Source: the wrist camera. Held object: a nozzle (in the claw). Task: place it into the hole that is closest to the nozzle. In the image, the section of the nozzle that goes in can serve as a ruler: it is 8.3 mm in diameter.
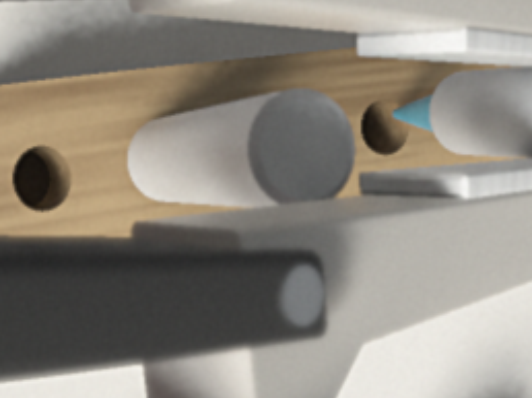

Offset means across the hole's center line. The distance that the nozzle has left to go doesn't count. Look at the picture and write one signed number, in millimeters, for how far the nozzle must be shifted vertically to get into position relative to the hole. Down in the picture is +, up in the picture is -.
+2.0 mm
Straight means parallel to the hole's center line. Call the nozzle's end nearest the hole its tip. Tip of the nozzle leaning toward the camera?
No
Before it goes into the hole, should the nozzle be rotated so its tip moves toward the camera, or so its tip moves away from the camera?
It should be rotated so its tip moves toward the camera.
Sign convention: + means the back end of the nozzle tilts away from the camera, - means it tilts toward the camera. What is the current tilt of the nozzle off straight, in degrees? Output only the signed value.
-3
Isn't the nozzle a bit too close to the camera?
No
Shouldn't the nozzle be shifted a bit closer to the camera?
Yes
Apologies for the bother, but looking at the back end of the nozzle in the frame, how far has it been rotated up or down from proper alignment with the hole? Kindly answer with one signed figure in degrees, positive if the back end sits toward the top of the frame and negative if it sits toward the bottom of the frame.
-3°
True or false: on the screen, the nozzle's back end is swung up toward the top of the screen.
False
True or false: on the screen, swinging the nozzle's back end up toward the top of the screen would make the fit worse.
False
